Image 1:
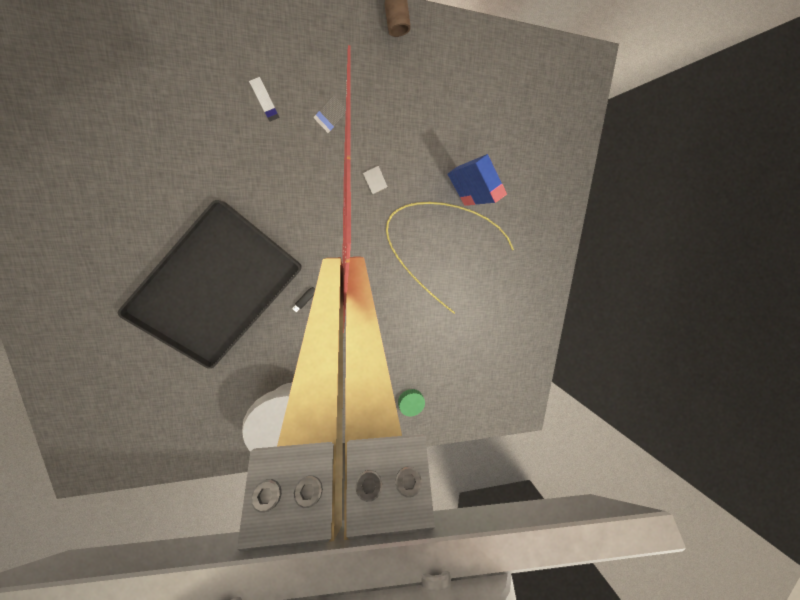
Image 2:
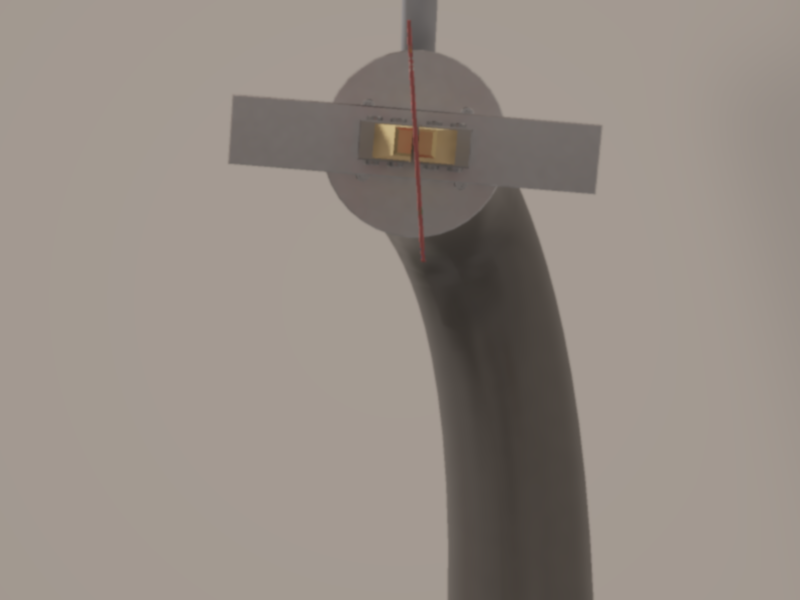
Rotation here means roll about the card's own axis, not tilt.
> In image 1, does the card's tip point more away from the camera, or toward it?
away
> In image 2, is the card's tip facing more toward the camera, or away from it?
toward
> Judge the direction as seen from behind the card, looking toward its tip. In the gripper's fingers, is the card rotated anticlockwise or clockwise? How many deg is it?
clockwise, 8°
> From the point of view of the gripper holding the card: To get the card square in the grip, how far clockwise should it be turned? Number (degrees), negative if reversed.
-8
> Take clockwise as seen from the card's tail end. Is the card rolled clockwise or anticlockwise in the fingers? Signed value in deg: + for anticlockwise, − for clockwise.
-8
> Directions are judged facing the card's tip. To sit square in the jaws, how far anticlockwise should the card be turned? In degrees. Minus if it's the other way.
-8
